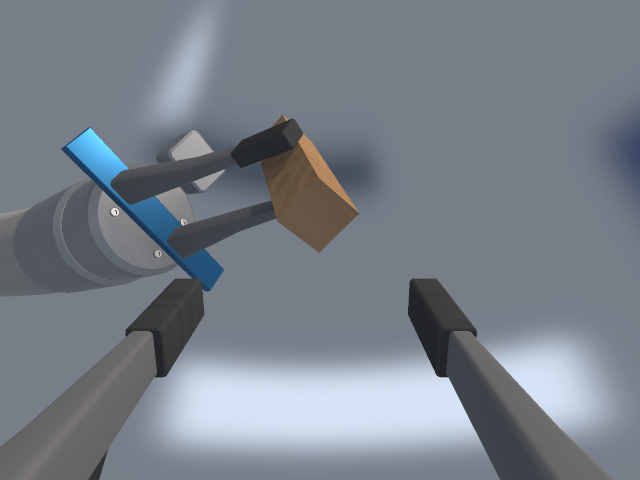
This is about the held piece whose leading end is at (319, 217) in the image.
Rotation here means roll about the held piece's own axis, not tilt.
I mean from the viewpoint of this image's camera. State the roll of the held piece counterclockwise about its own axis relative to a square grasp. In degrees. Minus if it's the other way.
13.7
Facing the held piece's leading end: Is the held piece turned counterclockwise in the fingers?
Yes
